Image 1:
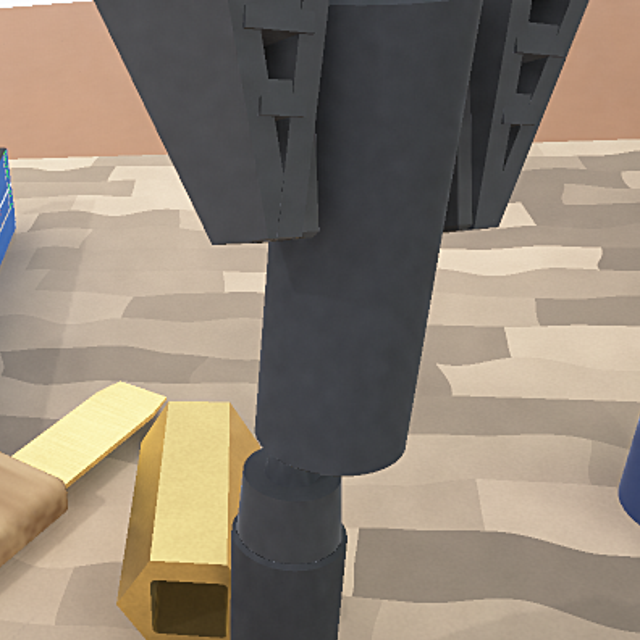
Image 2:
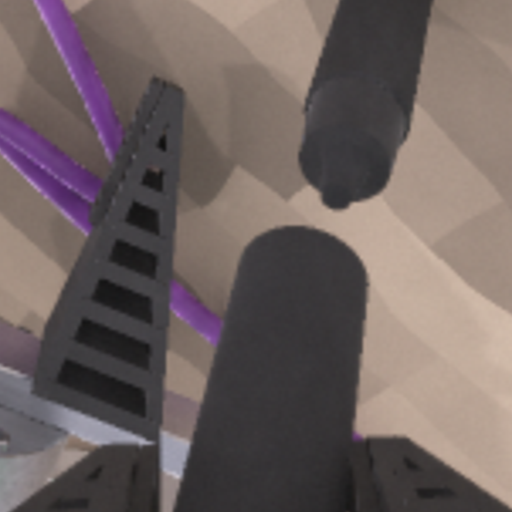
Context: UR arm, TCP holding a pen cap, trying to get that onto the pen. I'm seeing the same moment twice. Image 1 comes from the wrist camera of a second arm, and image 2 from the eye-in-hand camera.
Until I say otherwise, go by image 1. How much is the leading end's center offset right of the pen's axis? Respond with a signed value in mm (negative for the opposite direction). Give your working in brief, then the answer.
Leading end at [328, 436], pen at [294, 430]
Gap along the axis ≈ 5.3 mm
Pushed straight on, it lands at [325, 472]
Its miss has a component of 34.1 px right
Scale that way ≈ 8.56 px/mm
Offset = 34.1 / 8.56 = 4.0 mm
Answer: 4.0

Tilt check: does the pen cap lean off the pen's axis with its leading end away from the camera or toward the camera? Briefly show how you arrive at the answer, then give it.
If it were straight, the pen cap would be seen about 55° from end-on
It's seen about 58° from end-on
Its rear end leans 58 - 55 = 3° away from the camera, so its leading end points toward the camera
Answer: Toward

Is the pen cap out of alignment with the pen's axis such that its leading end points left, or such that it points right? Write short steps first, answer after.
Leading end at [328, 436]
30 mm back along its center line: [359, 182]
If it were straight, that would be at [348, 188]
The difference has a component of 11.3 px right
At about 10.79 px/mm, that's 11.3 / 10.79 = 1.0 mm
Its rear end leans asin(1.0 / 30) = 2° that way, so its leading end points left
Answer: Left

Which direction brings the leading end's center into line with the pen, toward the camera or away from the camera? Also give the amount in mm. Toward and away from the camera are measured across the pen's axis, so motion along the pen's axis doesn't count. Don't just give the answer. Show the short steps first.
Image 1: leading end at [328, 436], pen at [294, 430]
Image 2: leading end at [302, 277], pen at [336, 197]
Let g be the gap along the axis, d the offset away from image 1's camera, and s the offset to the right in image 1
s ≈ 4.0 mm
In image 1 it looks -0.5 mm out along the axis: 0.82 g + 0.57 d - 0.01 s = -0.5
In image 2 it looks 10.4 mm out along the axis: 0.66 g - 0.62 d + 0.43 s = 10.4
Solving: g = 5.3 mm, d = -8.4 mm
Answer: 8.4 mm away
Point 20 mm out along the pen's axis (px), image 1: [301, 289]
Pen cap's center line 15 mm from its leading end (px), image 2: [285, 375]
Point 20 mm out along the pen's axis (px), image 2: [304, 319]
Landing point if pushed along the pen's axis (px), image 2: [311, 247]

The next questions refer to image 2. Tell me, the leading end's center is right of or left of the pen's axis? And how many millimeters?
1.4 mm left
